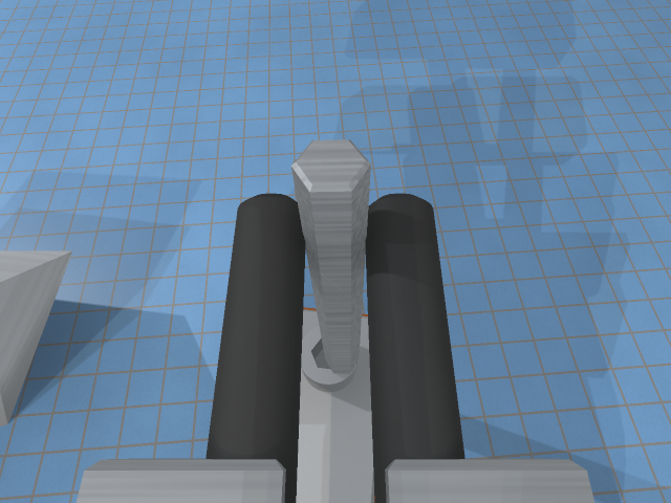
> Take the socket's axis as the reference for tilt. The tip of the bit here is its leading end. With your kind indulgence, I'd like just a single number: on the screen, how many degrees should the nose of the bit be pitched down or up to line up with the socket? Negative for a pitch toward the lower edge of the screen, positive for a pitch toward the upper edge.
+3°

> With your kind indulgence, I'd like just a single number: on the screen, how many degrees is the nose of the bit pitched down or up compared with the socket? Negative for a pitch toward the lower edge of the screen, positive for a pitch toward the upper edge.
-3°

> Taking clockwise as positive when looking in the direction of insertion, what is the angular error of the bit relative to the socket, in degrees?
-7°

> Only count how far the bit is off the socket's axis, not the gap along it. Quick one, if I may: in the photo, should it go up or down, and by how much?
Up, 1.8 mm

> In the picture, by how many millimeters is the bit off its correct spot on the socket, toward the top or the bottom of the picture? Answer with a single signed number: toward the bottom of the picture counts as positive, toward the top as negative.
+1.8 mm

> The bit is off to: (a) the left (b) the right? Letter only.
b

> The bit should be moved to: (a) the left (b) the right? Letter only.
a

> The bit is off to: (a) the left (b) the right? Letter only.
b
